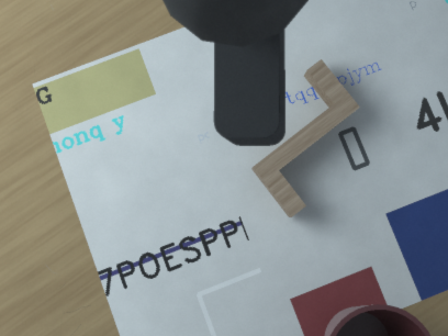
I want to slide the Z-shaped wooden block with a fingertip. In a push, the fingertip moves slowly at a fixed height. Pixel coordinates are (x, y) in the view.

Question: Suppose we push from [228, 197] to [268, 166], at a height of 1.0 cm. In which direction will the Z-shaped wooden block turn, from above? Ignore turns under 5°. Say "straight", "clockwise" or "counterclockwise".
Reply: straight
